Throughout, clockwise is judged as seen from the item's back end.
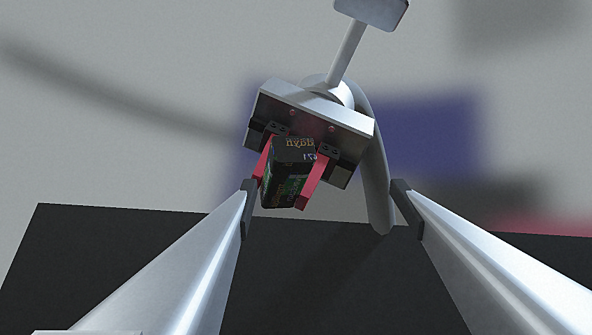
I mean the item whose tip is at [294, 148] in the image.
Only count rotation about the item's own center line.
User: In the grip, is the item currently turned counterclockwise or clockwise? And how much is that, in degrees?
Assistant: clockwise, 28°
